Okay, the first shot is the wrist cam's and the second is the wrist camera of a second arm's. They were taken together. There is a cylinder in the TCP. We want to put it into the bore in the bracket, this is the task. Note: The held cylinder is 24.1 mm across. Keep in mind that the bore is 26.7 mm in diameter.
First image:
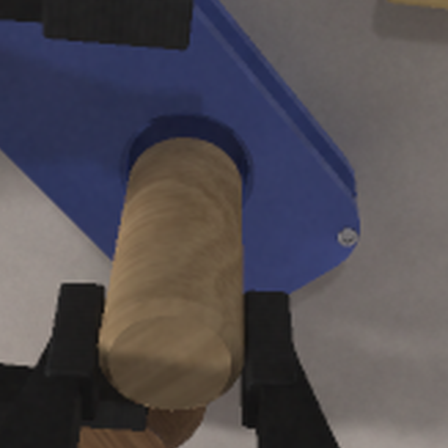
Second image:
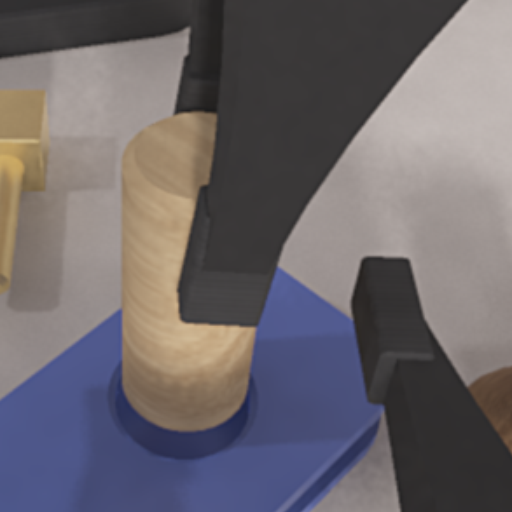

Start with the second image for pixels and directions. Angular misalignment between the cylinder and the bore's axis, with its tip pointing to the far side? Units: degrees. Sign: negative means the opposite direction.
-3
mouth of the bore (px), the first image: (186, 174)
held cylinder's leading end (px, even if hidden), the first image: (185, 184)
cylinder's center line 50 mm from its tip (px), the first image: (172, 330)
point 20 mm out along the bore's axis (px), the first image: (177, 223)
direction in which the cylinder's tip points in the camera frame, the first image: [0.07, -0.59, 0.81]
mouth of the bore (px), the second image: (182, 395)
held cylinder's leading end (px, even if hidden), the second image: (184, 384)
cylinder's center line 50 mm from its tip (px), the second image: (197, 197)
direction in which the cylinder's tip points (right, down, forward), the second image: [0.00, 0.69, 0.72]
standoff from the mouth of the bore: 4 mm
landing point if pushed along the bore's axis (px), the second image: (183, 395)
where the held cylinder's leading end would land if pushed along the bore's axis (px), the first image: (187, 175)
